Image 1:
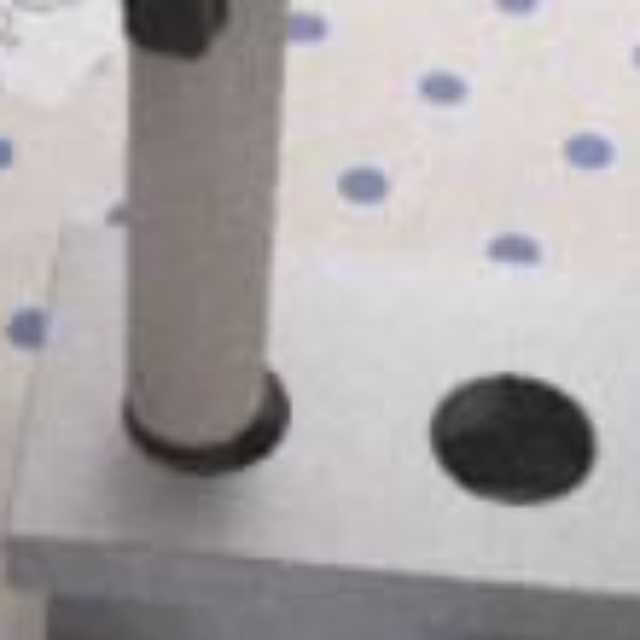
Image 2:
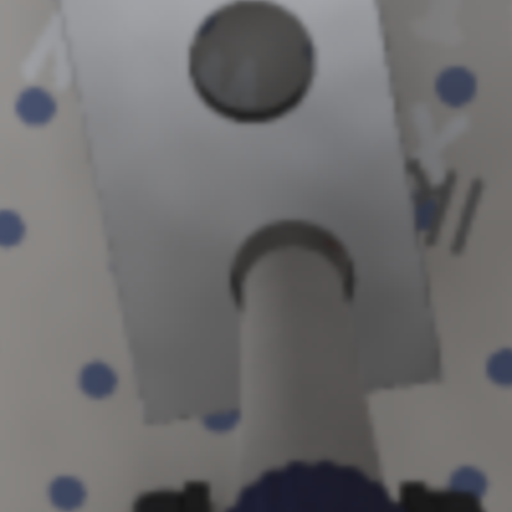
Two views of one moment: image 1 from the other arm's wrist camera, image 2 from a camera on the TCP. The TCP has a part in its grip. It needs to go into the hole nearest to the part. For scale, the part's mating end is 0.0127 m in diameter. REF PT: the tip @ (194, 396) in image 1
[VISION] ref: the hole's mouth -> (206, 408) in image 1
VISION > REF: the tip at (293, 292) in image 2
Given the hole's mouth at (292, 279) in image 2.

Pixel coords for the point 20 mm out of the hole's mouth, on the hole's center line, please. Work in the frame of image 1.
(213, 262)
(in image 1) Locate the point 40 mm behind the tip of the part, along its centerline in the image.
(205, 79)
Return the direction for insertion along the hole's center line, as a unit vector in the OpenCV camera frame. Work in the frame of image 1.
[-0.05, 0.69, 0.73]
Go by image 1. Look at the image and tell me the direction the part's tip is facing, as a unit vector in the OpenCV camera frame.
[-0.05, 0.69, 0.72]
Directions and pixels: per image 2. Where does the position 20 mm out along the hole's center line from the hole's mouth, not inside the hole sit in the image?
(298, 340)
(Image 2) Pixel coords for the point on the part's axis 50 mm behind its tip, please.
(311, 493)
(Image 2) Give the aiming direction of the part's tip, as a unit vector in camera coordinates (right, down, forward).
[0.08, -0.16, 0.98]
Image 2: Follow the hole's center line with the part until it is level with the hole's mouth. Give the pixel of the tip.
(292, 288)
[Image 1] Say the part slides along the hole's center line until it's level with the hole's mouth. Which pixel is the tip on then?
(193, 406)
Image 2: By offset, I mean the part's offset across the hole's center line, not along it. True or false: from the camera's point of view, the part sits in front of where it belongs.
False
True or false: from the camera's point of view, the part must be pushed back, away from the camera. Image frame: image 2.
False
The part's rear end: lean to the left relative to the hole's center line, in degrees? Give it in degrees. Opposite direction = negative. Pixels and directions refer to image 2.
0
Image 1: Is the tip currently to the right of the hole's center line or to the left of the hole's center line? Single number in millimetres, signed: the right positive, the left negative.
-1.2
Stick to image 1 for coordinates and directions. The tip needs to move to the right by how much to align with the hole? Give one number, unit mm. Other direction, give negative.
1.2
